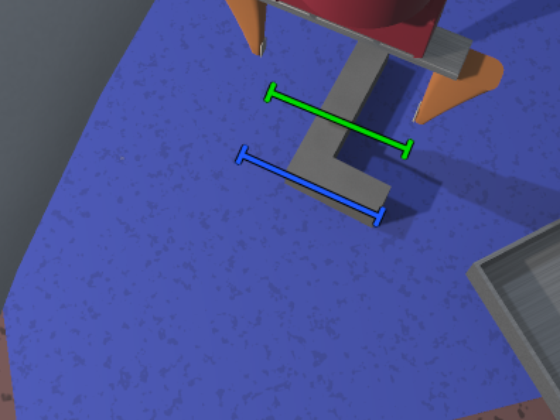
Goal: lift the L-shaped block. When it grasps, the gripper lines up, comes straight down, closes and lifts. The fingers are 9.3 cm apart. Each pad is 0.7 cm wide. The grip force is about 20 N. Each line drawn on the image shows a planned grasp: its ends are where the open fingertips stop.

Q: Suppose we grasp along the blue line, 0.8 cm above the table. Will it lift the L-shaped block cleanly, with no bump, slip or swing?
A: No
